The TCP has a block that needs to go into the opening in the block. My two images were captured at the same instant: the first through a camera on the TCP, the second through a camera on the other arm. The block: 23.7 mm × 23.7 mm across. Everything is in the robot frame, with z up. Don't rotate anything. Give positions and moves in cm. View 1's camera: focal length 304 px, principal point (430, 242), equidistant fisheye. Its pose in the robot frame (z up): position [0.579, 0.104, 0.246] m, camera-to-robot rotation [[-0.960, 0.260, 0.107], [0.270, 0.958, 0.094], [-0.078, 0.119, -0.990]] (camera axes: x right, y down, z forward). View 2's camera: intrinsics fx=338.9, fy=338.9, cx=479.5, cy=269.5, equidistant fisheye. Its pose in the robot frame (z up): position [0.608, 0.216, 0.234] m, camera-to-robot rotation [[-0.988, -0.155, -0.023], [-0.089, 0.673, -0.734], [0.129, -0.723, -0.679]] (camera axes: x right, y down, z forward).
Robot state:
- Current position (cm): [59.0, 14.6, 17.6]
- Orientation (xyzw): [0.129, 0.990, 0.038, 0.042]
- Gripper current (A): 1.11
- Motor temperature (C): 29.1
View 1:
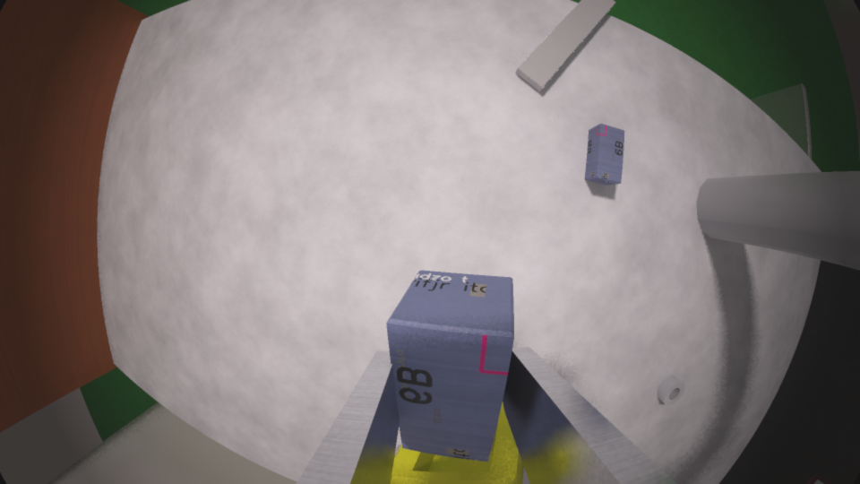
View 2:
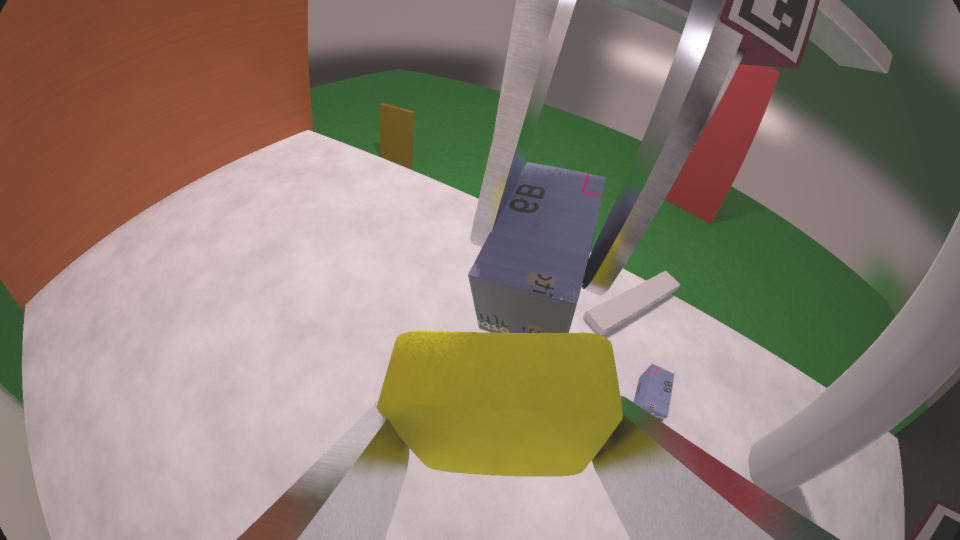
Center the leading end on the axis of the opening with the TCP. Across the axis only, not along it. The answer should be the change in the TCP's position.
[0.1, 0.0, -0.4]

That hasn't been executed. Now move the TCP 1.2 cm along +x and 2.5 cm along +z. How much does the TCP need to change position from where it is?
[1.2, 0.0, 2.5]
